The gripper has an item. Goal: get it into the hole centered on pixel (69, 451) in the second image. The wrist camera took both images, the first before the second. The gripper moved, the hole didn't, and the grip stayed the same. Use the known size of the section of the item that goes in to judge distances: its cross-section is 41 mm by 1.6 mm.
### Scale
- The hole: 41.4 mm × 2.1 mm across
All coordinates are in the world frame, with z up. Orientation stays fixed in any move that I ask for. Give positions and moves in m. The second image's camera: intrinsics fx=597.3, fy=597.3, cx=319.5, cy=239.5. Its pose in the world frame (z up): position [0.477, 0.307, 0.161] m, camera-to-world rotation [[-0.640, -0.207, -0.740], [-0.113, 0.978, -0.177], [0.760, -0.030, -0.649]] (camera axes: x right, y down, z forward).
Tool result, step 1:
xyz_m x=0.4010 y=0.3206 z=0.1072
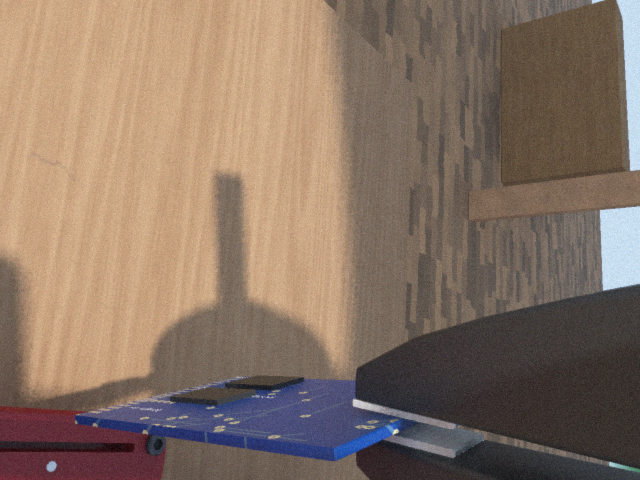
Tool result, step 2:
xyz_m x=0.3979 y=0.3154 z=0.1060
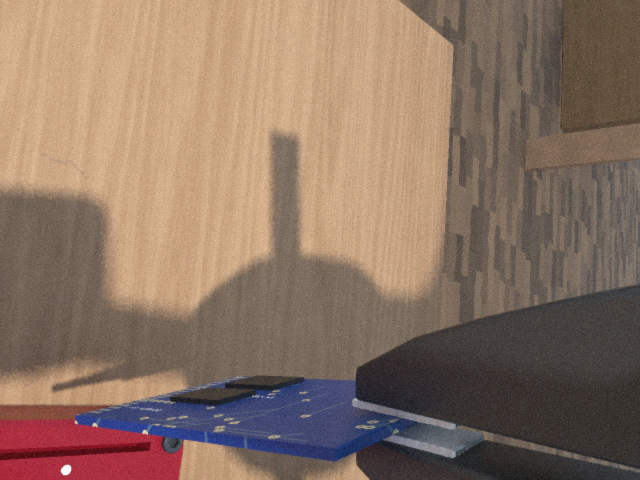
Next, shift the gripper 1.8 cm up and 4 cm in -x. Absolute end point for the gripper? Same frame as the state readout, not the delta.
x=0.3579 y=0.3154 z=0.1240
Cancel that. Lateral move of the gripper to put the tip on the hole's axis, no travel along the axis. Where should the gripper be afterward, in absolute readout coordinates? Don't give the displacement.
x=0.4073 y=0.3295 z=0.1060
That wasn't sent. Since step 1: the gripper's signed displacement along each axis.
x=-0.0031 y=-0.0052 z=-0.0012
